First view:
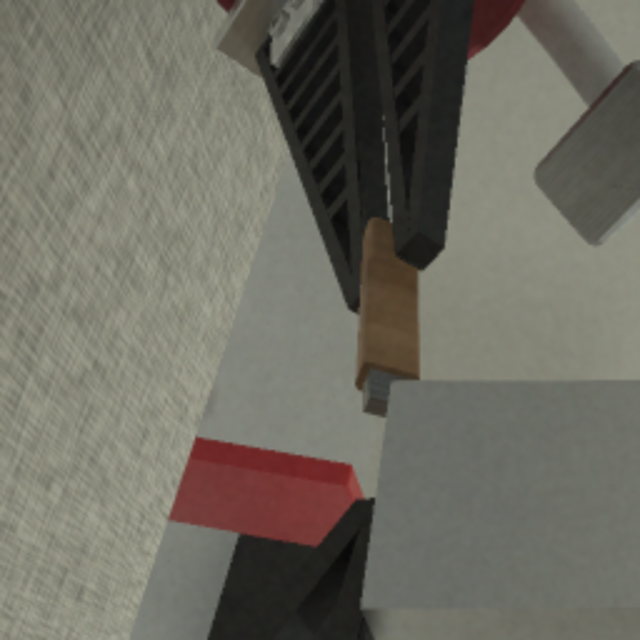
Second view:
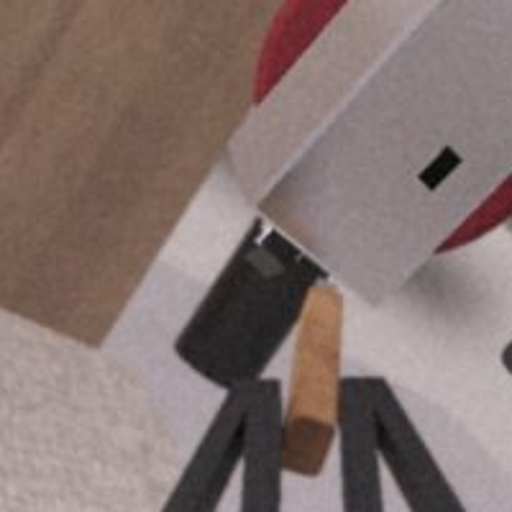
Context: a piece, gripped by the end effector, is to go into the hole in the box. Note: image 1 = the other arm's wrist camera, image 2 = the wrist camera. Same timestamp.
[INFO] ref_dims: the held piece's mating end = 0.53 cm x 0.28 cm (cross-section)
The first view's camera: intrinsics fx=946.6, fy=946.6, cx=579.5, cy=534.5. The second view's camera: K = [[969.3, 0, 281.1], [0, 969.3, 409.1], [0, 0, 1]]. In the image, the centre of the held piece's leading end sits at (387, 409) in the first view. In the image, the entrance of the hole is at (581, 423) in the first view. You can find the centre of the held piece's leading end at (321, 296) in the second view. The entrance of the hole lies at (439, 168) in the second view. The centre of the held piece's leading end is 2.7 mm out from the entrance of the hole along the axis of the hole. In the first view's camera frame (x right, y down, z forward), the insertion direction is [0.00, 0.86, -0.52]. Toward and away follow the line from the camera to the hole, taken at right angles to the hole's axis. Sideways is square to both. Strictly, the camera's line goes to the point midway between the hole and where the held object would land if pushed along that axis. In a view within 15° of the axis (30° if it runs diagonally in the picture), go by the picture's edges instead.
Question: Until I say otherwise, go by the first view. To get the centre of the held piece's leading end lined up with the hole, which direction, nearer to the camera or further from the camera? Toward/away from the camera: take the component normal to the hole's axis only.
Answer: nearer
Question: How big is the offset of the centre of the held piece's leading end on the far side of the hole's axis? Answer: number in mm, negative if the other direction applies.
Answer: 4
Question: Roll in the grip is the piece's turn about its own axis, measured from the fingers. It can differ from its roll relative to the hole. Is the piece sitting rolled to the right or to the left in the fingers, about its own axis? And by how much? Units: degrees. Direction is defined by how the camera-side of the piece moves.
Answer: left, 18°
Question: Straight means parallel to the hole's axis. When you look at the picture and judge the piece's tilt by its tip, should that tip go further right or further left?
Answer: The tip should go further left.
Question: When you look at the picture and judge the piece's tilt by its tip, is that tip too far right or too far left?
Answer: The tip is too far right.
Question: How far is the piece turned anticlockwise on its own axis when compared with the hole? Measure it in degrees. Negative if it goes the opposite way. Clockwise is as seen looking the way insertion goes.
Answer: 26
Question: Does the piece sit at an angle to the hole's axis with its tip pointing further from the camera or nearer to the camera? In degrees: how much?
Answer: nearer, 11°
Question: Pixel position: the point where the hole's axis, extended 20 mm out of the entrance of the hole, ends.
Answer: (581, 300)
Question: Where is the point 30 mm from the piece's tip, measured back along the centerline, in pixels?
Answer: (389, 269)
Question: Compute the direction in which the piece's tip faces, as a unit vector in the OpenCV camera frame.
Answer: [0.12, 0.75, -0.66]
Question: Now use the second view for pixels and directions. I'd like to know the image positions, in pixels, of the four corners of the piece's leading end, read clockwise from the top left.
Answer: (318, 277), (337, 283), (325, 316), (306, 310)
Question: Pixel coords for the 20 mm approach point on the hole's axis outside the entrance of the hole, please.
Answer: (486, 225)
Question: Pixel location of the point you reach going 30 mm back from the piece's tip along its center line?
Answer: (311, 407)
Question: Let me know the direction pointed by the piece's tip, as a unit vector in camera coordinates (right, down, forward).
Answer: [0.08, -0.52, 0.85]
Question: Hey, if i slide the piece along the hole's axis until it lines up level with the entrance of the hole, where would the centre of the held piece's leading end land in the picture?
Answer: (318, 288)
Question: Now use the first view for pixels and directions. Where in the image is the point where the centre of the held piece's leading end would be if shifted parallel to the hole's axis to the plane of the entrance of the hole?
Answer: (384, 427)
